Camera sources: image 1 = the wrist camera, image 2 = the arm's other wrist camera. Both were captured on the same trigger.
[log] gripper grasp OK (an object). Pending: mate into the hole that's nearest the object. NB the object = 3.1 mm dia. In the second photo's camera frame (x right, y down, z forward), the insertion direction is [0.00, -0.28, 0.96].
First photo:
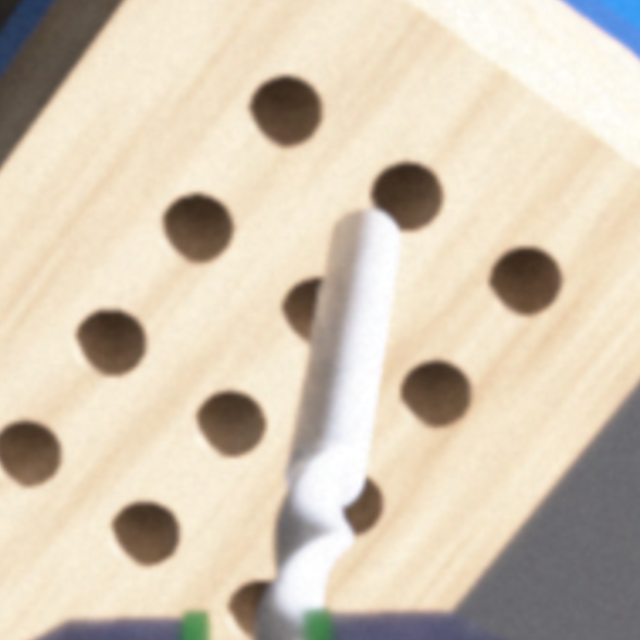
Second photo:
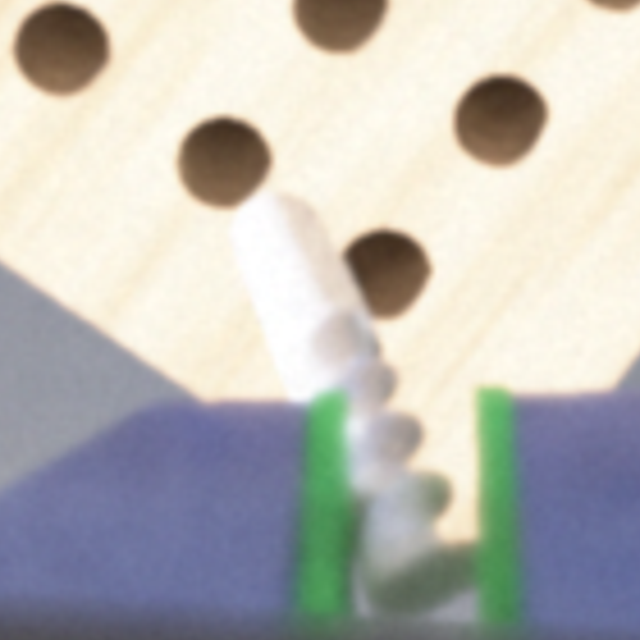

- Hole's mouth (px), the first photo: (406, 197)
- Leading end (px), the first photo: (364, 236)
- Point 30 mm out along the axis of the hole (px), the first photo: (436, 403)
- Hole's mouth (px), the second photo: (224, 162)
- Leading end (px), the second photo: (279, 233)
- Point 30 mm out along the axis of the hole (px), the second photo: (184, 420)
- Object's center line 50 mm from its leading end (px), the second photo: (415, 546)
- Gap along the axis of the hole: 8.0 mm
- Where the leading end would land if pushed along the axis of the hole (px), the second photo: (286, 173)
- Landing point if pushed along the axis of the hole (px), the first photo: (360, 189)
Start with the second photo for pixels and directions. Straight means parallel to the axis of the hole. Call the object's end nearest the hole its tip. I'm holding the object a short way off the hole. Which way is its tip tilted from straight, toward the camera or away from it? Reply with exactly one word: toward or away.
away
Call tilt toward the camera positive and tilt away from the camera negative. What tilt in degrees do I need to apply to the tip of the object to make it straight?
+8°
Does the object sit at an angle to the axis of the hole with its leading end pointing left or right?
Left
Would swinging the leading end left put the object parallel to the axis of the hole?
No
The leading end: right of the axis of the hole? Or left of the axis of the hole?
Right
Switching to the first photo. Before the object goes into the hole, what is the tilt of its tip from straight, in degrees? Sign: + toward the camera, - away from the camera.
+6°
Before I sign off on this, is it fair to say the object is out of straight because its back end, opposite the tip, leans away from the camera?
Yes
